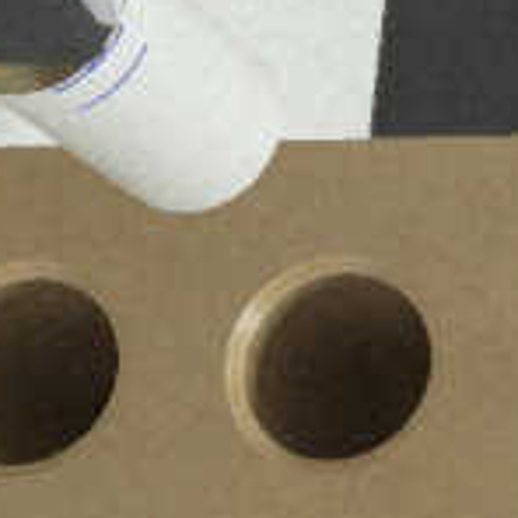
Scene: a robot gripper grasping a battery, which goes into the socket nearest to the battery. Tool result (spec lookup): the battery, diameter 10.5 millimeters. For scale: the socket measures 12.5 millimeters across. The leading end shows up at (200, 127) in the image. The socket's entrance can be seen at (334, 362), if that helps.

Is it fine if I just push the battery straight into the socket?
Not yet. Swing the battery's rear end 8° right, pivoting on its leading end. Shift the battery 1.4 mm right and 7.1 mm down in the image. Then push it straight in.
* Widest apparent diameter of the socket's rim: 197 px
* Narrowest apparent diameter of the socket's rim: 178 px
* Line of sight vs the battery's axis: 31°

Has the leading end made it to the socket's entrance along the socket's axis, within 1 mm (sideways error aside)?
No
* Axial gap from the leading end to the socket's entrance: 27.9 mm
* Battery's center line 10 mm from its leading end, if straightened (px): (147, 70)
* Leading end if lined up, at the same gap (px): (211, 246)
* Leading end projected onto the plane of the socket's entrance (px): (322, 256)
